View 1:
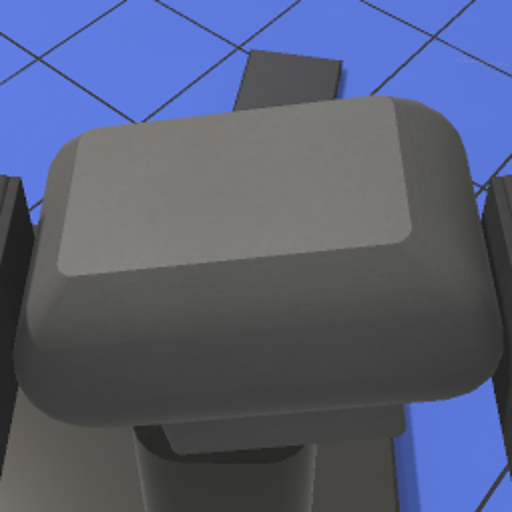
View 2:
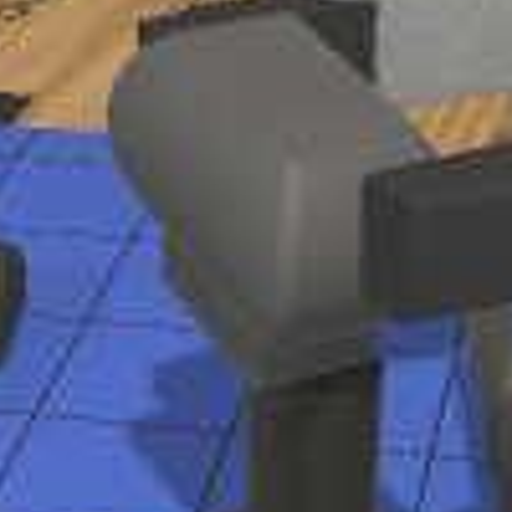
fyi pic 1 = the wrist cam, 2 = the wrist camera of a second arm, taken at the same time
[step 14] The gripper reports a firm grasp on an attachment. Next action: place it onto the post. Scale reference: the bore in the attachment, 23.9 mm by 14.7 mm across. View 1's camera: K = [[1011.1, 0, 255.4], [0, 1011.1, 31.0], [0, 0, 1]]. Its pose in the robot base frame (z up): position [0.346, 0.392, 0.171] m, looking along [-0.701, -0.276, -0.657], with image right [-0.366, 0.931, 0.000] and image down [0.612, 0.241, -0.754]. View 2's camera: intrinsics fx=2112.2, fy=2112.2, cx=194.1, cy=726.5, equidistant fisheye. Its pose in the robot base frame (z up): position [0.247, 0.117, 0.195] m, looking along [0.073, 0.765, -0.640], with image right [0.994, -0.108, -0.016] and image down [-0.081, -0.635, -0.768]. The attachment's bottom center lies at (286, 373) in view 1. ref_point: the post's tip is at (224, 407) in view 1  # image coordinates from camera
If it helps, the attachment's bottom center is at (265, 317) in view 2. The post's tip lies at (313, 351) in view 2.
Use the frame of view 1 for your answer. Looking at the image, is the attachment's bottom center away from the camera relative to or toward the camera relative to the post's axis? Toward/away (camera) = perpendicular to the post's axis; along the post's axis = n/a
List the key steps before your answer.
View 1: bottom at (286, 373), post at (224, 407)
View 2: bottom at (265, 317), post at (313, 351)
Let g be the gap along the axis, d the offset away from view 1's camera, and s the offset to the right in view 1
s ≈ 7.7 mm
In view 1 it looks 3.5 mm out along the axis: 0.48 g + 0.88 d - 0.05 s = 3.5
In view 2 it looks 4.6 mm out along the axis: 0.87 g - 0.25 d + 0.42 s = 4.6
Solving: g = 2.5 mm, d = 3.1 mm
So: away

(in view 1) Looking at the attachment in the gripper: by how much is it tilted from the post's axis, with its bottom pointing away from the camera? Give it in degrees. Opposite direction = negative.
0

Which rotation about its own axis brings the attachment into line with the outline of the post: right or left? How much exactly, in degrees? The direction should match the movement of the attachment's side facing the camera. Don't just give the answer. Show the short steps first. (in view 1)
Across its bottom, its midline runs from (175, 383) to (399, 363)
Matched to the post, that would run from (176, 381) to (399, 365)
So it's rolled about 1° right
So: left, 1°

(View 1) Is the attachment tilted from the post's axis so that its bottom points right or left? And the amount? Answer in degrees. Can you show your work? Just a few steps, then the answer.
Bottom at (286, 373)
30 mm back along its center line: (245, 226)
If it were straight, that would be at (291, 223)
The difference has a component of 46.6 px left
At about 9.43 px/mm, that's 46.6 / 9.43 = 4.9 mm
Its back end leans asin(4.9 / 30) = 9° that way, so its bottom points right
So: right, 9°

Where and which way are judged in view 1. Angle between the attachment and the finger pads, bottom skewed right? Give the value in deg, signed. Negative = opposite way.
9
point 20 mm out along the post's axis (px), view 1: (221, 315)
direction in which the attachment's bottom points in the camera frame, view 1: [0.16, 0.74, 0.65]
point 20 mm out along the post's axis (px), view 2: (315, 220)
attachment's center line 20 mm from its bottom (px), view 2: (278, 197)
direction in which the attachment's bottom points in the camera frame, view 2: [-0.06, 0.67, 0.74]
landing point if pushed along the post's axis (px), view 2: (265, 332)
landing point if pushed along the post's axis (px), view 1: (285, 383)
